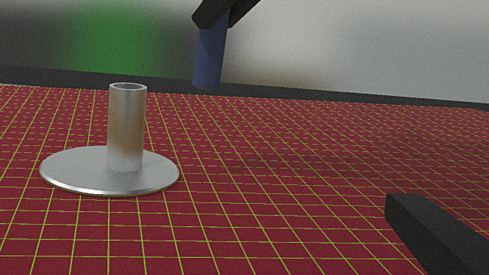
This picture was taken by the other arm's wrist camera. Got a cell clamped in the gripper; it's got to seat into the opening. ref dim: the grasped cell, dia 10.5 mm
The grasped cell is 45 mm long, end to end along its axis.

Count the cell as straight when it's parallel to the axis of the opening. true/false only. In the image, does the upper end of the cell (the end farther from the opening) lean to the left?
false

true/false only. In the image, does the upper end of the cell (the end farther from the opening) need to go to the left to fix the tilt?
true

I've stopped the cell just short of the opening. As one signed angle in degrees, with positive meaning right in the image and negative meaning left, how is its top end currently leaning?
2°

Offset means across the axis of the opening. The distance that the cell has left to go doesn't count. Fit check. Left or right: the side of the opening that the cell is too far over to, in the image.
Right

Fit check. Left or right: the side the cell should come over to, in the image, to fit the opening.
Left

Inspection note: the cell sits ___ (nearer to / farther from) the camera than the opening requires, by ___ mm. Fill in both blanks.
Nearer to, 5.1 mm
